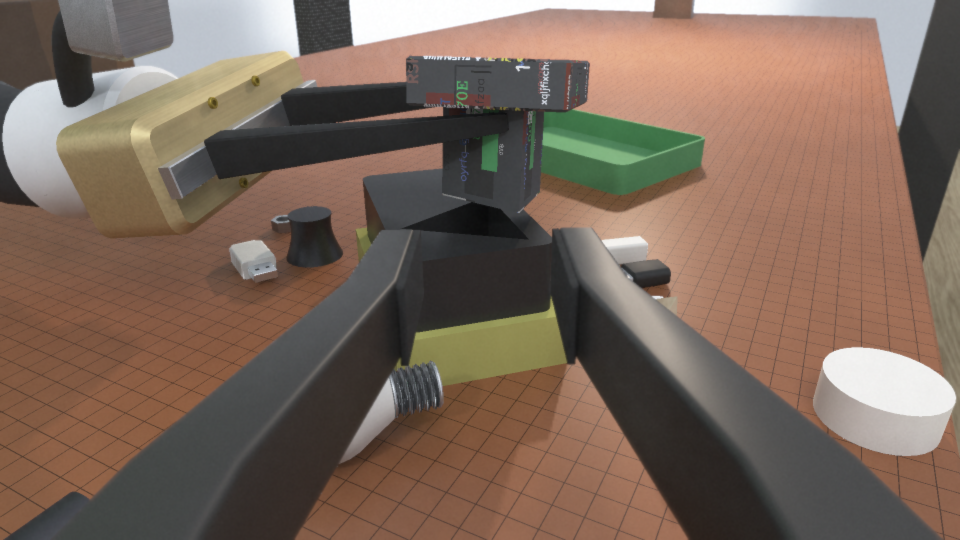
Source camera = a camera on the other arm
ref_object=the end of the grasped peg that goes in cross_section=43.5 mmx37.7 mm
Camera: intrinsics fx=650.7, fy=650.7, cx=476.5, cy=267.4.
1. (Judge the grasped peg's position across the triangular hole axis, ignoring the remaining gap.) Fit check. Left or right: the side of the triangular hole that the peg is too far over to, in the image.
Right
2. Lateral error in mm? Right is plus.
11.4 mm
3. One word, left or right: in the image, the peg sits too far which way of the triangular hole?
right
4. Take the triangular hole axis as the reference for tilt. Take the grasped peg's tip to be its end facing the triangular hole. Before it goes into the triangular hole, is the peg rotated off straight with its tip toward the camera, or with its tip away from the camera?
It's rotated with its tip toward the camera.
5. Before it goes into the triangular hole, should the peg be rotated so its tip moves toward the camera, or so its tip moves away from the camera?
It should be rotated so its tip moves away from the camera.
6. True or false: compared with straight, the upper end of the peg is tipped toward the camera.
False
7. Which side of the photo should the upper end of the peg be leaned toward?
The left.
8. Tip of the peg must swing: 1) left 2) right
2
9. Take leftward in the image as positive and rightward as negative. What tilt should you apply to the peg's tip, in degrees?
-2°
